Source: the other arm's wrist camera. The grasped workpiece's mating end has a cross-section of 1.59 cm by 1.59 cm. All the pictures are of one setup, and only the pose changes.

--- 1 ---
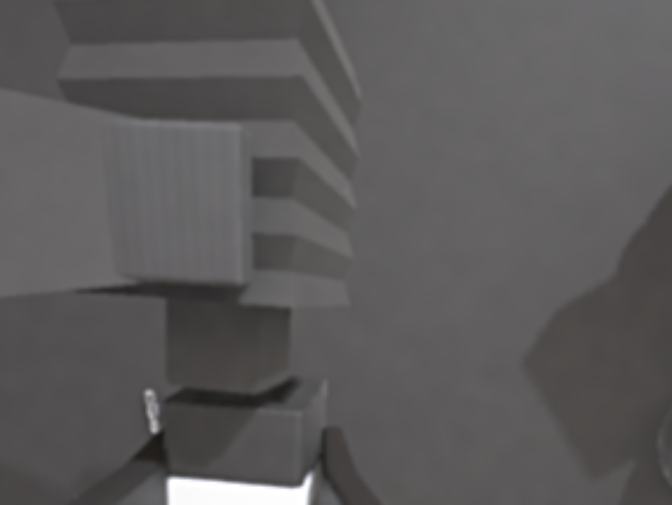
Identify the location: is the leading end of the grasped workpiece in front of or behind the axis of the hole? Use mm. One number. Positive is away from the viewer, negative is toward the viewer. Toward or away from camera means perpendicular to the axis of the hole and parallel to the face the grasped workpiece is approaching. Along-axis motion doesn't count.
-15.5
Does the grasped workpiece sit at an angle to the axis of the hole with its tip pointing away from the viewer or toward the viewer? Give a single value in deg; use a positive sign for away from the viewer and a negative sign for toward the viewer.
-5
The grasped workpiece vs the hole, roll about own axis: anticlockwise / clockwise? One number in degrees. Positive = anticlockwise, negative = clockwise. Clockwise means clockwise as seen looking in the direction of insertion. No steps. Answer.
-5
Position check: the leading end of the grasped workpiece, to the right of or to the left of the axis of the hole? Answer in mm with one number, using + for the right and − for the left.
-3.9
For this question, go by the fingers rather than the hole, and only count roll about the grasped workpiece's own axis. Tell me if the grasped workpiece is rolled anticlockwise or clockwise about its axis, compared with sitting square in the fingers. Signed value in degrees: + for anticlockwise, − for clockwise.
-9
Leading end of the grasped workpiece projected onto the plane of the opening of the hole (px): [231, 410]

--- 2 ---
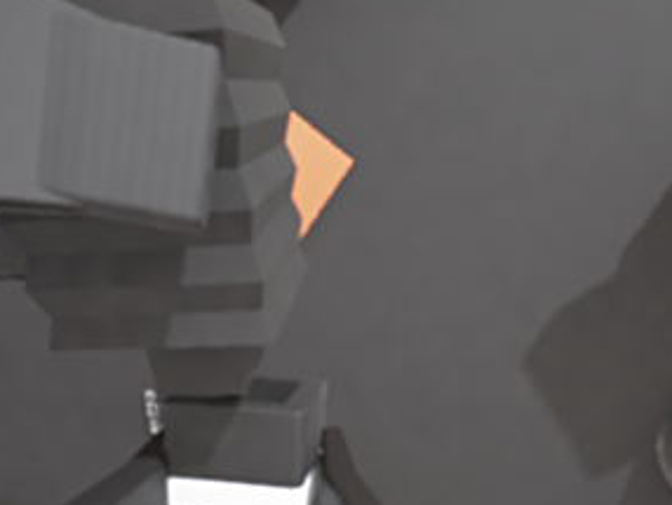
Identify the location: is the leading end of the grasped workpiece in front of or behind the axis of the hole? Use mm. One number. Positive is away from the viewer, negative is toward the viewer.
-8.1
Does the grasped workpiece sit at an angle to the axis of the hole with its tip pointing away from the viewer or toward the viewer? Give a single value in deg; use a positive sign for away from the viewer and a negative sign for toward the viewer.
13
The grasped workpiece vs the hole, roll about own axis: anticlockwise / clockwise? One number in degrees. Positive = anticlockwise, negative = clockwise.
3
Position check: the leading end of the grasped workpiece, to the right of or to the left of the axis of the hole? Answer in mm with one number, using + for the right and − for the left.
-7.1
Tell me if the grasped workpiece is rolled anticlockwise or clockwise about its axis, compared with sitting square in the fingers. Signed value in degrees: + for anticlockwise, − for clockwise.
-16
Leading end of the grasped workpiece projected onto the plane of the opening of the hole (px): [216, 399]

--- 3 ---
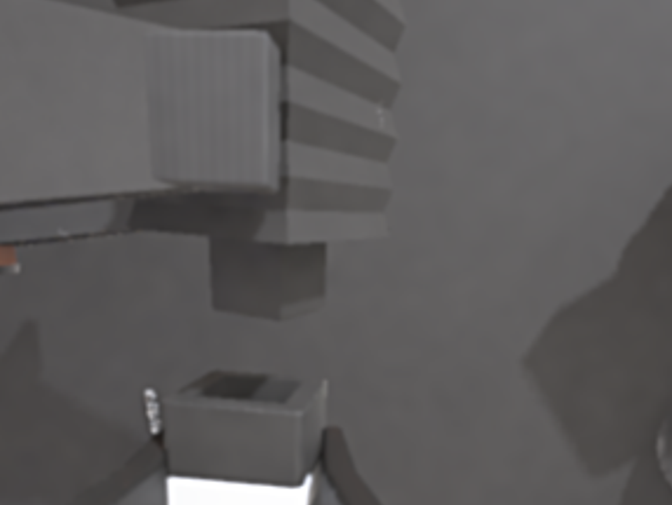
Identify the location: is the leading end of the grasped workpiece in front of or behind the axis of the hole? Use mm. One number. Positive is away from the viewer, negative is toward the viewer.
-1.0
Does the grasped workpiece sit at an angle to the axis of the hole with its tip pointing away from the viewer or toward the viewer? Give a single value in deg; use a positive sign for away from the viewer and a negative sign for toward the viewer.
4
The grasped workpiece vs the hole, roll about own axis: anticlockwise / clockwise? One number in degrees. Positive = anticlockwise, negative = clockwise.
-21
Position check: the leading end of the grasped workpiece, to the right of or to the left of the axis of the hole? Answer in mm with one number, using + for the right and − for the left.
3.6
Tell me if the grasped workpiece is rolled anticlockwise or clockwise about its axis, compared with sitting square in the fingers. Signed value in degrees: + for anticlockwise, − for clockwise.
-20
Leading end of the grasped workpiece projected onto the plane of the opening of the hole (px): [269, 389]

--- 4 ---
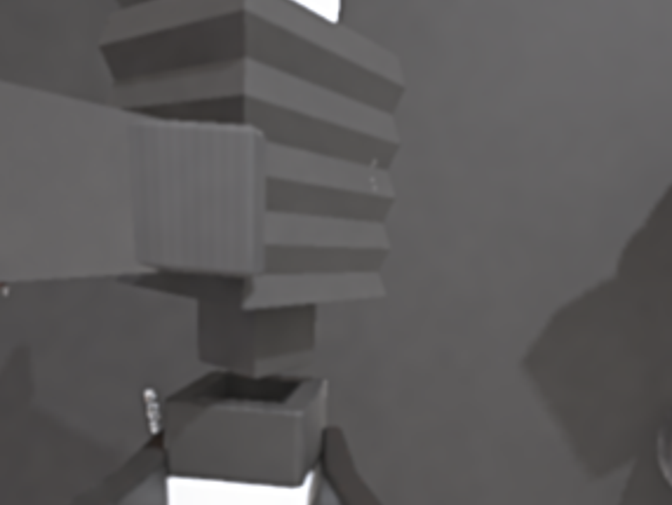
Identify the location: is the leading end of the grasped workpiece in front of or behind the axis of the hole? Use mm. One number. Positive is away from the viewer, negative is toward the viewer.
-4.1
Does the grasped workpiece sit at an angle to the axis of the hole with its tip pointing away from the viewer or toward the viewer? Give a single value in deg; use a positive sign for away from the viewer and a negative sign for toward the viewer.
2
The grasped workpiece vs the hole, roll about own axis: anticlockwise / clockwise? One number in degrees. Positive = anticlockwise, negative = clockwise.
-31
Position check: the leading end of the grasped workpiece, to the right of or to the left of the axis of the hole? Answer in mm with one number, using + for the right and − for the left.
0.9
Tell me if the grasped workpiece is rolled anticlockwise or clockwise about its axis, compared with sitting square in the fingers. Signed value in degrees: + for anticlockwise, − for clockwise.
-31
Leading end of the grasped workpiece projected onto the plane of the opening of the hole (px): [256, 393]

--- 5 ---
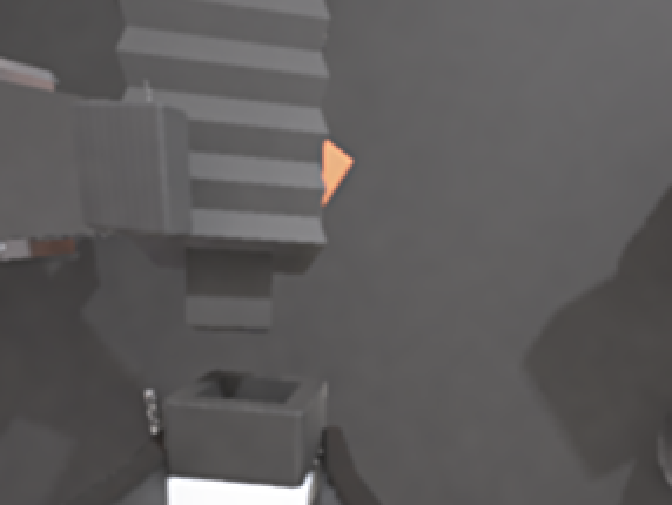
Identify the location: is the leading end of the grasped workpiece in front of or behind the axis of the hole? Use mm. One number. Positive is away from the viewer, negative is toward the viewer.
2.5
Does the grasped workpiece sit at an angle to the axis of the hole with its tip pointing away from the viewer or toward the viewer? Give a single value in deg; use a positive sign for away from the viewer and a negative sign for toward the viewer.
-11
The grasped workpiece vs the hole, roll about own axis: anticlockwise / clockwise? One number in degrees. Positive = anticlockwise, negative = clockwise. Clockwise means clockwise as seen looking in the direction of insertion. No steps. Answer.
17
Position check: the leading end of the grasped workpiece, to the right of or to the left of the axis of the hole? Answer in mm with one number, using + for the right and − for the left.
-4.2
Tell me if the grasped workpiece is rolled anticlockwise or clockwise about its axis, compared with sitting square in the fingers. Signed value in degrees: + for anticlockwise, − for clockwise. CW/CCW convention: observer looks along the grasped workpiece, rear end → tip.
30
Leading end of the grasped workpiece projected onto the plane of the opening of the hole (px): [231, 385]

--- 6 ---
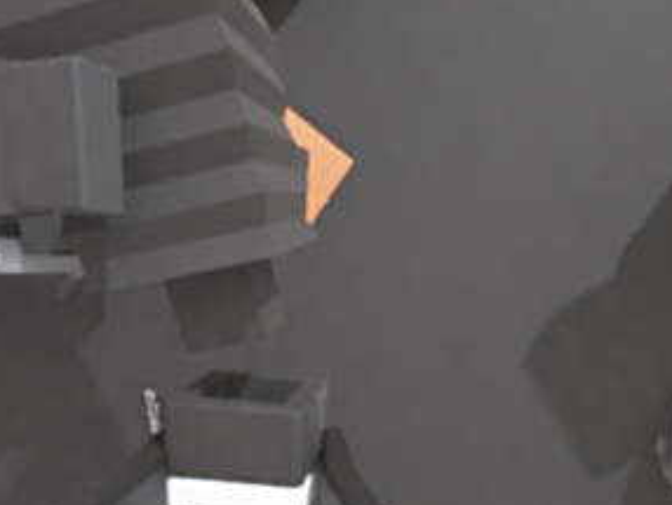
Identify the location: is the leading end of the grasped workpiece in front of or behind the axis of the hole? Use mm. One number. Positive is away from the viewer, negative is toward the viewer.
-1.1
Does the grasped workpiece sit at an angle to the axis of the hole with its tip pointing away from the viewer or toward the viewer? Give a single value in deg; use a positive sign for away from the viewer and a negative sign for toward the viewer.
1
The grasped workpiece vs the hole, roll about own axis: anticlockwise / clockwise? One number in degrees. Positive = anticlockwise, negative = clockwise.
1
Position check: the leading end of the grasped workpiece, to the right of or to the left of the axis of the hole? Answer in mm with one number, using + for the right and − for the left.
-2.6
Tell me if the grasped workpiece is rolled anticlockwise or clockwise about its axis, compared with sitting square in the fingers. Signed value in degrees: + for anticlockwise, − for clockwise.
19
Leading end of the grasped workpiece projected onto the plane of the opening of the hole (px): [239, 389]
